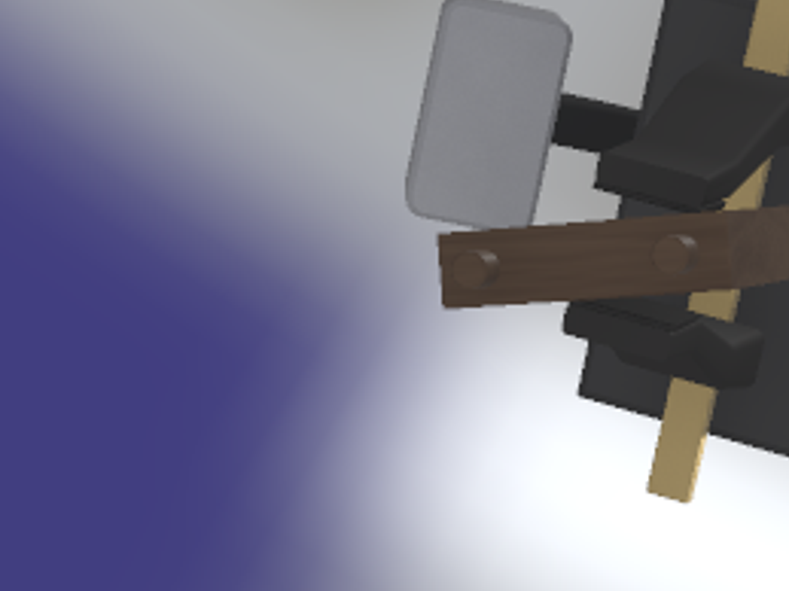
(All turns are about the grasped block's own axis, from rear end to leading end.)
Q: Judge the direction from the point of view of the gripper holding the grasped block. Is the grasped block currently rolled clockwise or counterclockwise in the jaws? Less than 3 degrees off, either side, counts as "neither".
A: Clockwise
